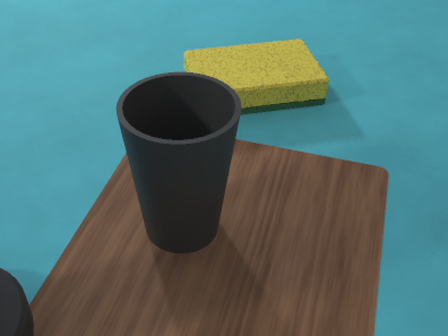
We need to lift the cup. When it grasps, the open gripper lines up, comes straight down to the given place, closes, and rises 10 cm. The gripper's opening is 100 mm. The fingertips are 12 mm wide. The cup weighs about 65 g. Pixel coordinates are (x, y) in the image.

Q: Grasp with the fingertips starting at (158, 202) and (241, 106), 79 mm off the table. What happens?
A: It's held firmly, and lifts cleanly.
